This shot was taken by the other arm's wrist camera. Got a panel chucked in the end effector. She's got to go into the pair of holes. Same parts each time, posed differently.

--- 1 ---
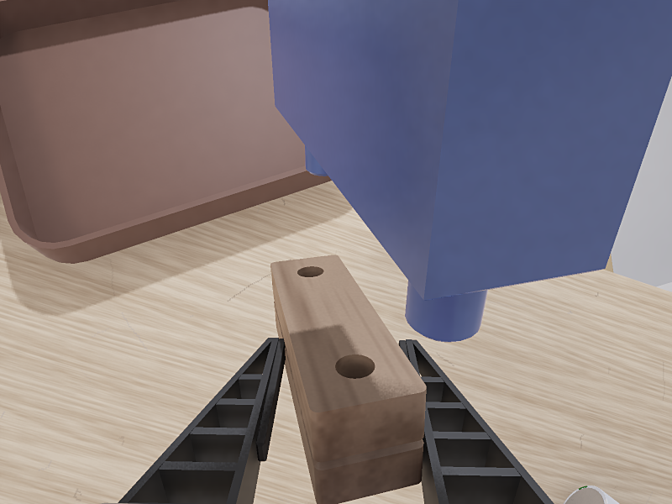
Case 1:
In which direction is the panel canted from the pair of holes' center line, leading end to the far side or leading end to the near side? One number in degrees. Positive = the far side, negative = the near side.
8
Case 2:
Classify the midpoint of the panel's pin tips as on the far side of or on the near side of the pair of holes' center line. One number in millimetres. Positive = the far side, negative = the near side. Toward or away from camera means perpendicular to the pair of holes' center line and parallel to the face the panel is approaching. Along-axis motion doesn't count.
-34
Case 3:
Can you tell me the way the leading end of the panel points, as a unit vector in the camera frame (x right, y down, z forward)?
[0.00, 0.87, 0.49]

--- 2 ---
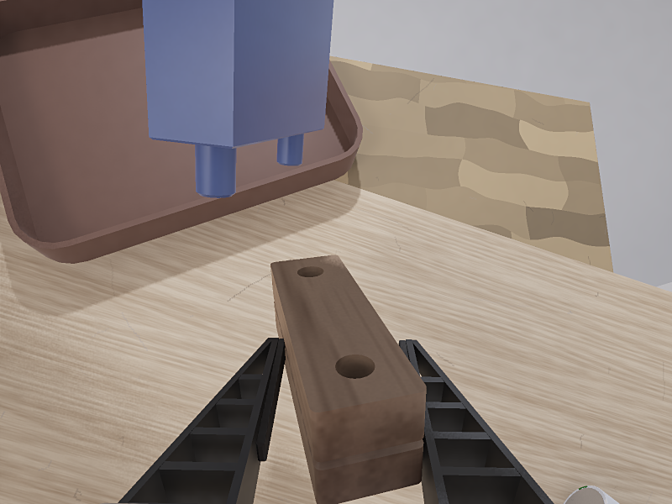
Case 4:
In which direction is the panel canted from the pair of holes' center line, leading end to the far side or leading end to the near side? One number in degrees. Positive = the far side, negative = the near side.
-2
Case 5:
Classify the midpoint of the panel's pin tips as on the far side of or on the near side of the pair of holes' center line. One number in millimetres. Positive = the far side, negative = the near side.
12
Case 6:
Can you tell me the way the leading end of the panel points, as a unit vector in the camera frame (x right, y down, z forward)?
[-0.09, 0.94, 0.32]

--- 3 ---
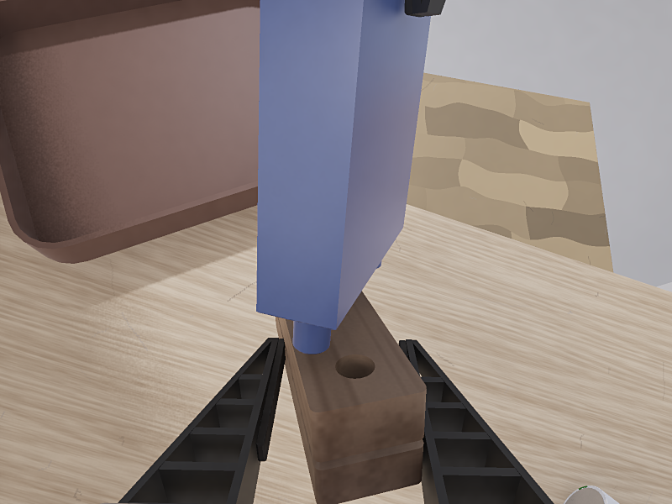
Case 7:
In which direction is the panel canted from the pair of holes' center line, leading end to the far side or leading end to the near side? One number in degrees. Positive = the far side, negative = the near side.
-1
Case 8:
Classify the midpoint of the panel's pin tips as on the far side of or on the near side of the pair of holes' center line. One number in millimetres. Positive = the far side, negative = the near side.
2
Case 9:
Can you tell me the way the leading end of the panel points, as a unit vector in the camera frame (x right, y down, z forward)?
[-0.08, 0.94, 0.34]

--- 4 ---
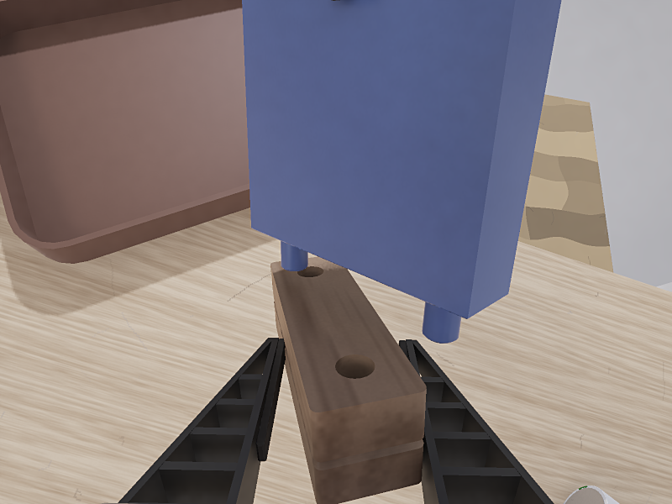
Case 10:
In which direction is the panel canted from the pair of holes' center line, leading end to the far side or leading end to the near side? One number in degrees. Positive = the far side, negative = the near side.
-1
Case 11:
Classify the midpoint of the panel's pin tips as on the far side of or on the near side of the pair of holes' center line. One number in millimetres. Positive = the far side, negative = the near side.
0
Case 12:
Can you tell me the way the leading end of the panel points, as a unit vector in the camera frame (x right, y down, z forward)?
[-0.03, 0.94, 0.35]

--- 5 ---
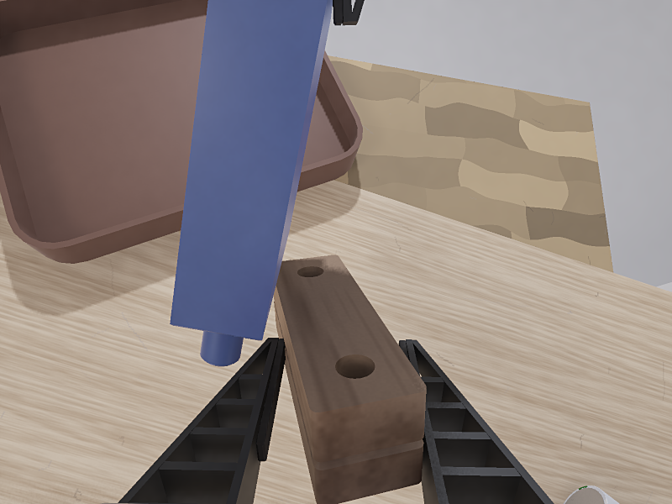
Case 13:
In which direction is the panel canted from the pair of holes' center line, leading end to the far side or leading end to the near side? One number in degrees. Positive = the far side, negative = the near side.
-1
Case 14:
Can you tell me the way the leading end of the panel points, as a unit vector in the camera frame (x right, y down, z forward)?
[-0.22, 0.93, 0.30]

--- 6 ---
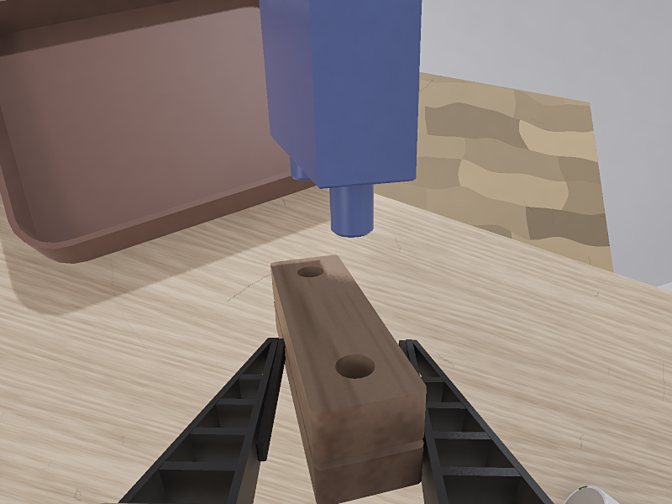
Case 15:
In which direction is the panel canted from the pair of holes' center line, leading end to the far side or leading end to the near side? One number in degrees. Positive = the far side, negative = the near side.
0
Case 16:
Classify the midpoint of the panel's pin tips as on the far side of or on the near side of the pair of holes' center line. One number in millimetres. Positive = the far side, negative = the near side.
0
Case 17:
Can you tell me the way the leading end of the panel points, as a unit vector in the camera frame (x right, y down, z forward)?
[0.03, 0.93, 0.36]

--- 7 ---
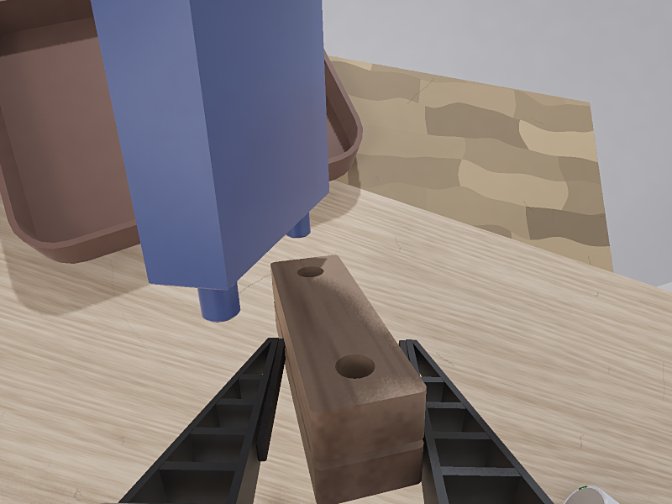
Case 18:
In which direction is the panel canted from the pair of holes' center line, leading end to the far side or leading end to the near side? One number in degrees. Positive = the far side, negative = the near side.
0
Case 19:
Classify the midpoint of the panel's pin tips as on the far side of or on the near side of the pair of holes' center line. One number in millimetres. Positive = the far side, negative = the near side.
5
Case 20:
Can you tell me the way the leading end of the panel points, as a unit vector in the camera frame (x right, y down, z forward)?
[0.03, 0.93, 0.36]

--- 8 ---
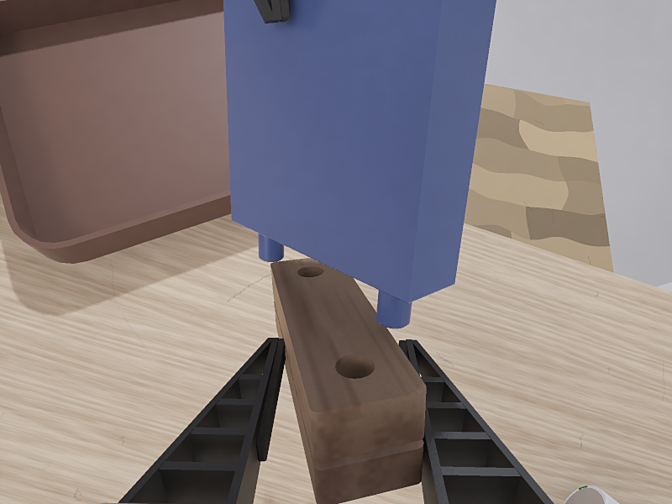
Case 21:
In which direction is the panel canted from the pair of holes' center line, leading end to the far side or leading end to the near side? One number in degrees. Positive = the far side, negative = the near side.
-1
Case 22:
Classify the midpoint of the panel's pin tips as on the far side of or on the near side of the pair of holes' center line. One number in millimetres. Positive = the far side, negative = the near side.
7
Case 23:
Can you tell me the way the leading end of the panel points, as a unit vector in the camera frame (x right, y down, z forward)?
[-0.05, 0.94, 0.34]
